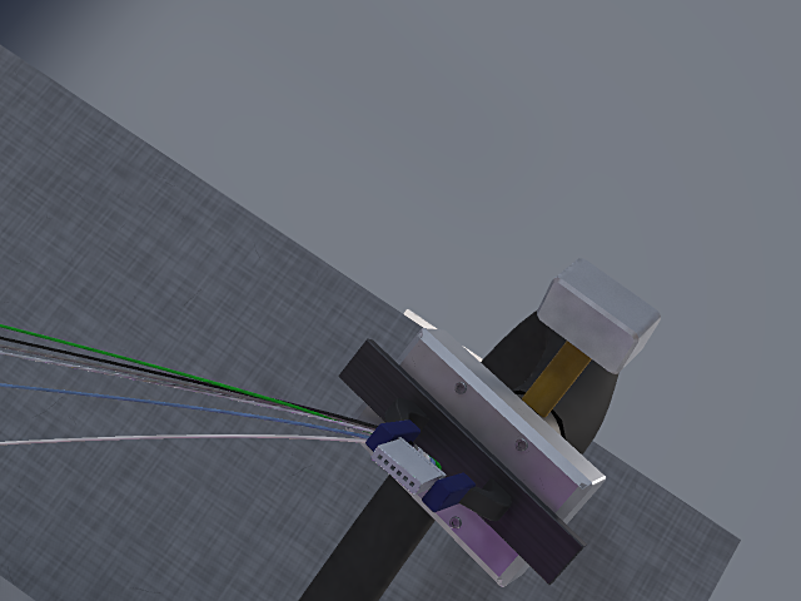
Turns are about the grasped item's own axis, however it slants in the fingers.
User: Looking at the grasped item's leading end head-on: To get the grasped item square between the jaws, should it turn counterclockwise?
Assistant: no
